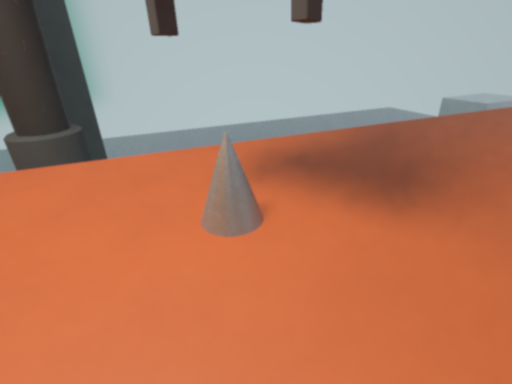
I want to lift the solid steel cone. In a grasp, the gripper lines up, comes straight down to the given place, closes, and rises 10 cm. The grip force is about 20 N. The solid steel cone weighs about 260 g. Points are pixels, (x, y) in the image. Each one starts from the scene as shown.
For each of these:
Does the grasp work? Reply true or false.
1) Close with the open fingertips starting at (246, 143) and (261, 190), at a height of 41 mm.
false
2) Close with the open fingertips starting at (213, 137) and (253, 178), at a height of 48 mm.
true
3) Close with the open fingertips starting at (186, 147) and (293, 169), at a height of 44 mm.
true
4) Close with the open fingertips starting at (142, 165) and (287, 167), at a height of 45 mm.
false
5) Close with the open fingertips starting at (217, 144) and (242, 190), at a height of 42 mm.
true
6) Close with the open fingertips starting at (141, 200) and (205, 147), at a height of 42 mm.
false
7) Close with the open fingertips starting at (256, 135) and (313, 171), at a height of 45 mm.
false
